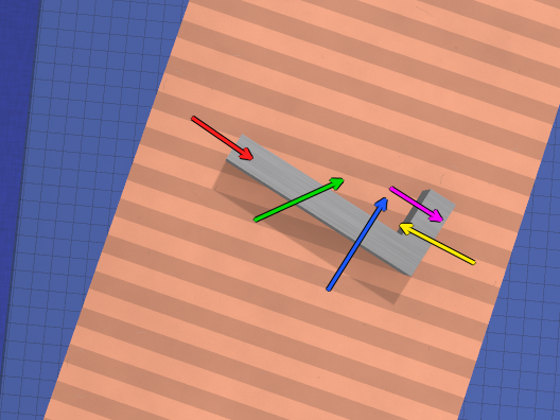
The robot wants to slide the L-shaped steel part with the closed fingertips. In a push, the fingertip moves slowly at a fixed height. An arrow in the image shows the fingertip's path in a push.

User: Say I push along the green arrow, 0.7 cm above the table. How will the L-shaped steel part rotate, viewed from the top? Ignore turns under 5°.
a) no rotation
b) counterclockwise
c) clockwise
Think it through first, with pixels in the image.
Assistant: The push goes from (255, 219) to (341, 180).
In the image, it goes mostly right.
The center of mass is at (344, 208).
The push's line passes above the center of mass.
Pushing right, above the center of mass, turns it clockwise.
Answer: c
